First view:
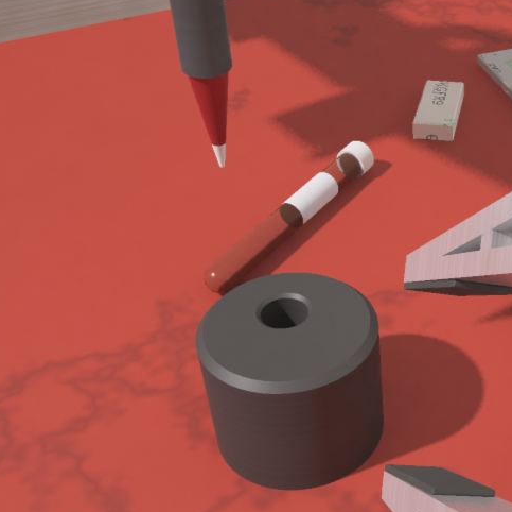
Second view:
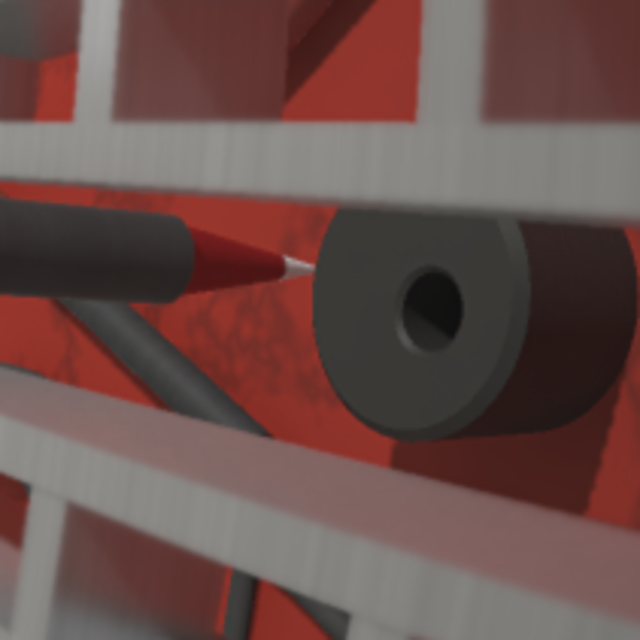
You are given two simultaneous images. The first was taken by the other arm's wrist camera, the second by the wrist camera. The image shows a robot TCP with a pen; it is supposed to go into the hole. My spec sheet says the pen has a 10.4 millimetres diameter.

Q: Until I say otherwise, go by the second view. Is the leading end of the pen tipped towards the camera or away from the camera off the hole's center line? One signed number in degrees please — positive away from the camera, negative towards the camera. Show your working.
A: If it were straight, the pen would be seen about 43° from end-on
It's seen about 45° from end-on
Its back end leans 45 - 43 = 2° away from the camera, so its leading end points towards the camera
Final answer: -2
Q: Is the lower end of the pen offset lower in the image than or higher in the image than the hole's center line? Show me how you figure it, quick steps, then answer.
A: Leading end at [312, 269], hole at [428, 311]
Gap along the axis ≈ 38.0 mm
Pushed straight in, it lands at [483, 280]
Its miss has a component of 33.3 px up in the image
Scale that way ≈ 6.92 px/mm
Offset = 33.3 / 6.92 = 4.8 mm
Final answer: Higher
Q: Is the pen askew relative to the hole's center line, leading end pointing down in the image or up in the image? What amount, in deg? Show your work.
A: Leading end at [312, 269]
30 mm back along its center line: [125, 256]
If it were straight, that would be at [131, 256]
The difference has a component of 0.4 px up in the image
At about 9.0 px/mm, that's 0.4 / 9.0 = 0.0 mm
Its back end leans asin(0.0 / 30) = 0° that way
Final answer: 0 deg
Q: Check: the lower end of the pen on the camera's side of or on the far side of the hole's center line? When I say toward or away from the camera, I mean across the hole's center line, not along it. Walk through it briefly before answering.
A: The second view: leading end at [312, 269], hole at [428, 311]
The first view: leading end at [222, 165], hole at [283, 310]
Let g be the gap along the axis, d the offset away from the second view's camera, and s the offset downward in the second view
s ≈ -4.8 mm
In the second view it looks 15.1 mm out along the axis: 0.61 g + 0.79 d + 0.02 s = 15.1
In the first view it looks 33.5 mm out along the axis: 0.77 g - 0.56 d + 0.3 s = 33.5
Solving: g = 38.0 mm, d = -10.1 mm
Final answer: Camera's side
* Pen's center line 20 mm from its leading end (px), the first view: [209, 84]
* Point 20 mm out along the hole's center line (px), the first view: [274, 244]
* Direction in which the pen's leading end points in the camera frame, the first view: [-0.03, 0.74, 0.67]
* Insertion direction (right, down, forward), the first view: [-0.01, 0.76, 0.65]
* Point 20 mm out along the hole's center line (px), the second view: [342, 308]
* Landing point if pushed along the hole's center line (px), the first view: [244, 298]
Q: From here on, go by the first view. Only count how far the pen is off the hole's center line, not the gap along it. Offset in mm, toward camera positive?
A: -6.9 mm
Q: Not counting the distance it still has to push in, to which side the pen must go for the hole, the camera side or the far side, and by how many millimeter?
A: To the camera side, 6.9 mm.
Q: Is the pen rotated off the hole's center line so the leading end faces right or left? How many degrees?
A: 1 deg left
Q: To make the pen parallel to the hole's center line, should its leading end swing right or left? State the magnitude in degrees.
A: 1 deg right
